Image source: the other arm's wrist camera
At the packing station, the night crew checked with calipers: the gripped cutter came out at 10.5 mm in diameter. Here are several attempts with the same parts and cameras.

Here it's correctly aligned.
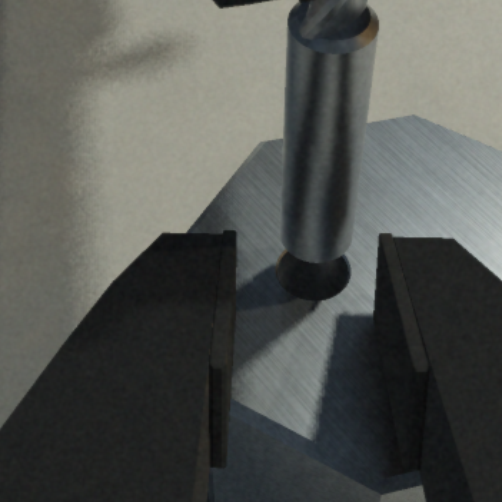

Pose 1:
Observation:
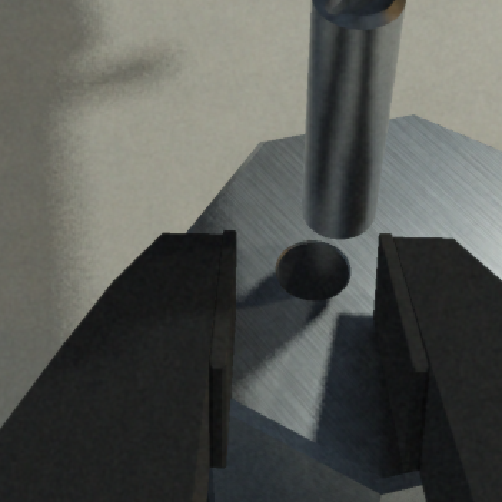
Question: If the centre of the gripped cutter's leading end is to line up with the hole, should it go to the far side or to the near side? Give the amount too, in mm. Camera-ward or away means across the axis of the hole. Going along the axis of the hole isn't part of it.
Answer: Near side, 1.5 mm

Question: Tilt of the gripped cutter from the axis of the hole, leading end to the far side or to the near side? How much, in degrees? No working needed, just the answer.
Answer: Far side, 2.4°

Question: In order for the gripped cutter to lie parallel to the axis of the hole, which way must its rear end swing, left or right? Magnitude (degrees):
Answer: Right, 0.4°
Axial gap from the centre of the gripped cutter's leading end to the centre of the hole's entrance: 11.9 mm

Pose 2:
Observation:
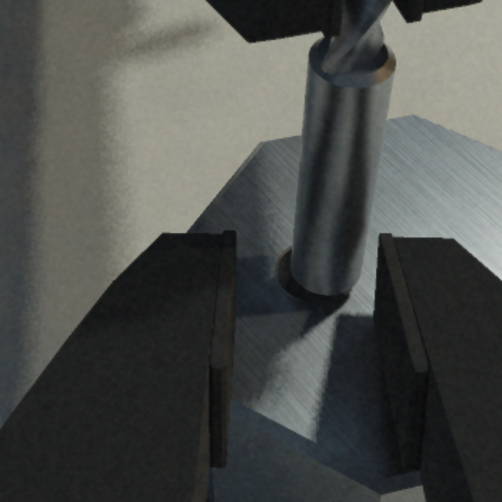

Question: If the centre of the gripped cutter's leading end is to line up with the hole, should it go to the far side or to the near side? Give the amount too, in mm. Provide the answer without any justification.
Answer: Far side, 1.5 mm

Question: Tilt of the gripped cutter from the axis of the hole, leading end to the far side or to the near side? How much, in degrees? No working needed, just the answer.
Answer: Near side, 3.3°

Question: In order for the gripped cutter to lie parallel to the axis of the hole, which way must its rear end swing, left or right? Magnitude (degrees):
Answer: Left, 1.1°
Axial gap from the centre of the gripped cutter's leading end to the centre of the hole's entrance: 1.9 mm

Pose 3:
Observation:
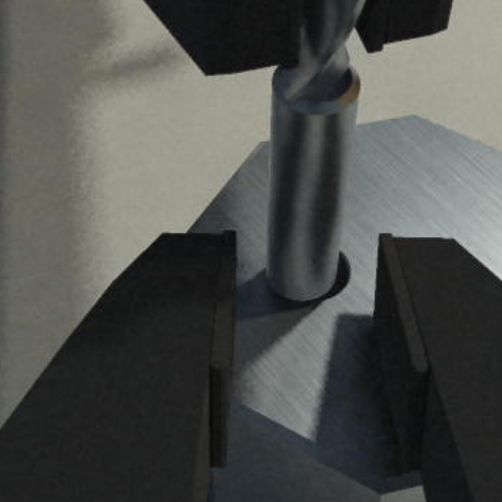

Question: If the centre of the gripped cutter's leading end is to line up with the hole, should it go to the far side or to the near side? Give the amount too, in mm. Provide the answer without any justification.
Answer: Far side, 1.9 mm

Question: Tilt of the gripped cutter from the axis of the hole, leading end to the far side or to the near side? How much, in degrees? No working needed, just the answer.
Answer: Far side, 1.4°

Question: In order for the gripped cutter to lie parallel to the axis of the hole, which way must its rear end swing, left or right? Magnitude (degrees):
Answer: Left, 0.5°
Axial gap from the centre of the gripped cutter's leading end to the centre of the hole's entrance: 1.0 mm

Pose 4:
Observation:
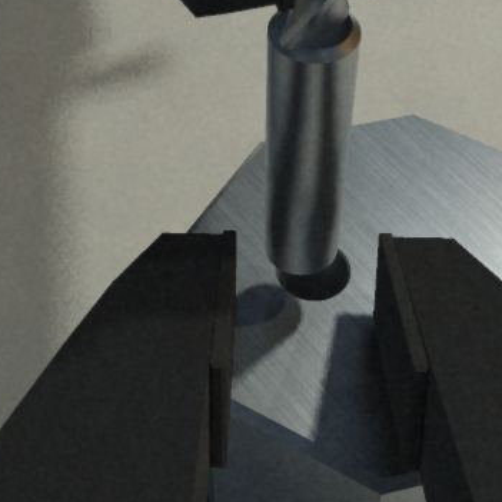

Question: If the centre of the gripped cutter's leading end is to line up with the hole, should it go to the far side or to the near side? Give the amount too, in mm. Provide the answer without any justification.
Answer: Far side, 3.4 mm

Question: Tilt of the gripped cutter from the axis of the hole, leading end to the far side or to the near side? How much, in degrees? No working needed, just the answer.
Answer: 0.0°

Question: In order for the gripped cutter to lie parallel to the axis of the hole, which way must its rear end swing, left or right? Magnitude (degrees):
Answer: 0.0°
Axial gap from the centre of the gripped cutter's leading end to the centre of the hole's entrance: 9.3 mm
